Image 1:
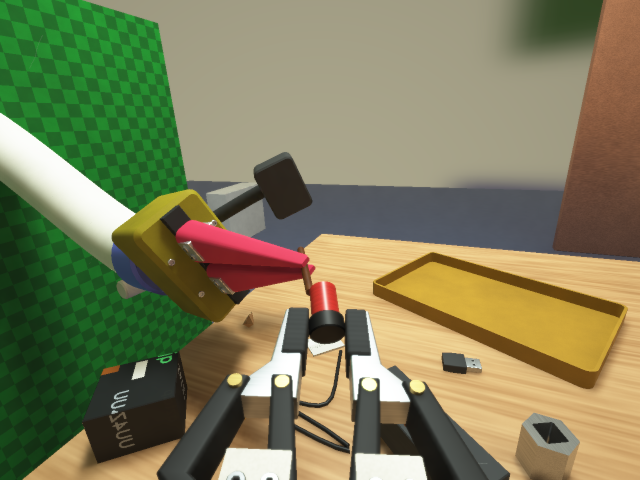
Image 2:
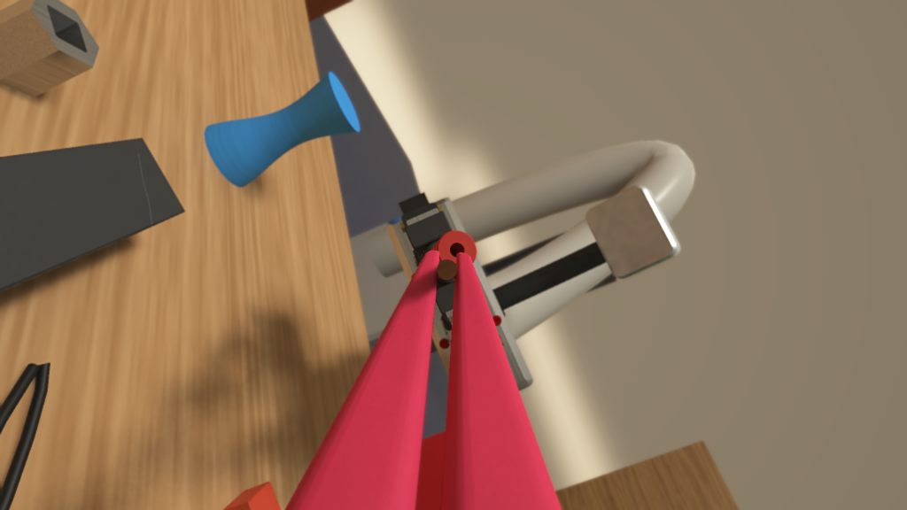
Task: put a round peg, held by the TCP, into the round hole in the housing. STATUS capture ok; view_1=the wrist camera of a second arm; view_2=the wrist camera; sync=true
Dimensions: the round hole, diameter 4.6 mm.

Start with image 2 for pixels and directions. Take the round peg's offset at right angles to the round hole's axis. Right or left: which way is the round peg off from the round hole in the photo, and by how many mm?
Left, 4.1 mm

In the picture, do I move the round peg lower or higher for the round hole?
Move it higher in the picture.

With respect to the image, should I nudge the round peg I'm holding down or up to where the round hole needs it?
up

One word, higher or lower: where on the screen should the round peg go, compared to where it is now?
higher

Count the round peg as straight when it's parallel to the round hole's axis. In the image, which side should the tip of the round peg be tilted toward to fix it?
Left

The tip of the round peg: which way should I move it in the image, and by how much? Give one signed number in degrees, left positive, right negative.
12°

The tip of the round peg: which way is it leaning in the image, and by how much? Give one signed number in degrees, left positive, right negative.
-12°

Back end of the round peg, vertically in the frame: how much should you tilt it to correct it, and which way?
10°, up
